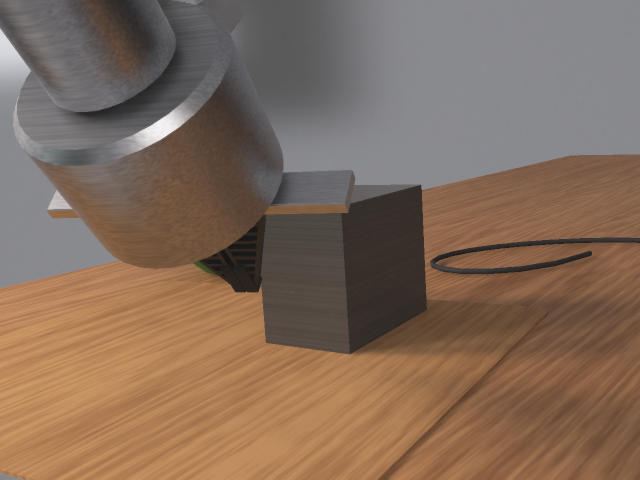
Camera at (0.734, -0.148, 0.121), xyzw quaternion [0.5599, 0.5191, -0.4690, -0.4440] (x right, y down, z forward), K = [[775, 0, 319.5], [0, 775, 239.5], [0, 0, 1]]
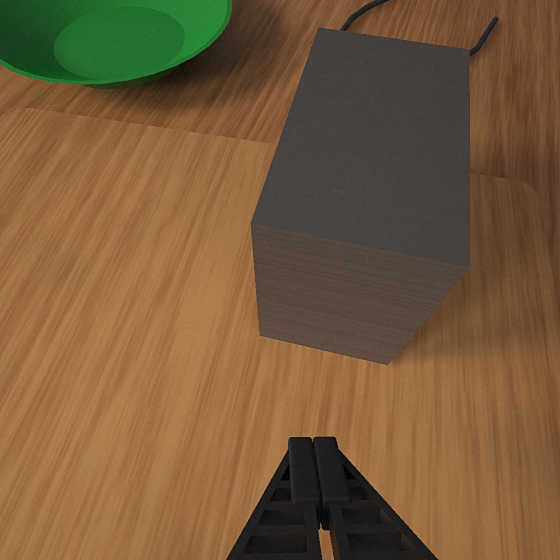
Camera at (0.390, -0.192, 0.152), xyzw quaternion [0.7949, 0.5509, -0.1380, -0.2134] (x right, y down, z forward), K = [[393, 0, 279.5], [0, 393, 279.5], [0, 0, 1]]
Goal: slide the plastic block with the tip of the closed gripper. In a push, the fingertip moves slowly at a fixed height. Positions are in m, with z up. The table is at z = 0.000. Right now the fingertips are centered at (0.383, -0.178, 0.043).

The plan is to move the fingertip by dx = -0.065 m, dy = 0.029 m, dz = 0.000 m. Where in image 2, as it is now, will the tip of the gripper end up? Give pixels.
(315, 225)

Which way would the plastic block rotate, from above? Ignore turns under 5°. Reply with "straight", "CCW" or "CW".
CW
